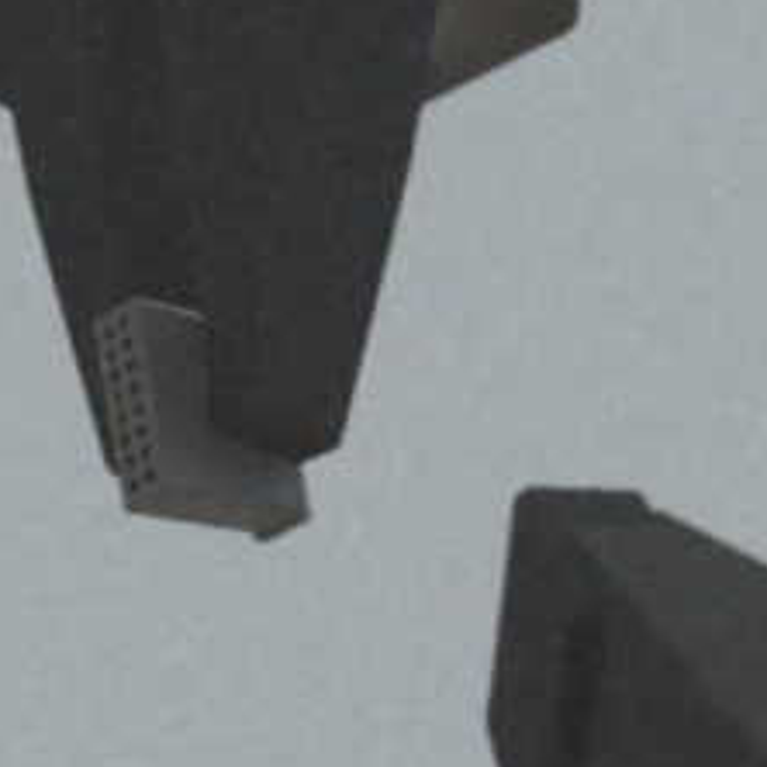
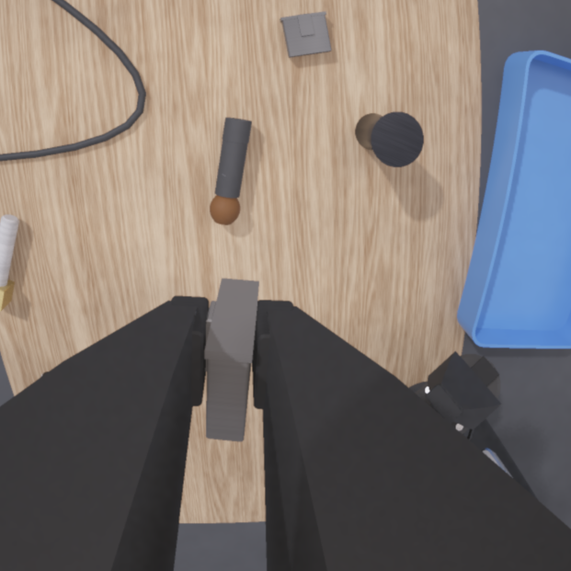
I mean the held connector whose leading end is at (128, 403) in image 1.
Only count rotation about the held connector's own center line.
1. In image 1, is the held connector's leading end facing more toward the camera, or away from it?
Toward
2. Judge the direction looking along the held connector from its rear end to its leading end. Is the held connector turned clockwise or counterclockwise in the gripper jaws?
Clockwise
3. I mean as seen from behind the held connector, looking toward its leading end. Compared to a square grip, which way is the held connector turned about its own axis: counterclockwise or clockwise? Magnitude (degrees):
4 degrees clockwise
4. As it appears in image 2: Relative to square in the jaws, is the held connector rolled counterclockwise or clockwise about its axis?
Clockwise
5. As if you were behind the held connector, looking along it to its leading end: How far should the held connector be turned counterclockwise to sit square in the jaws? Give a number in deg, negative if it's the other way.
4
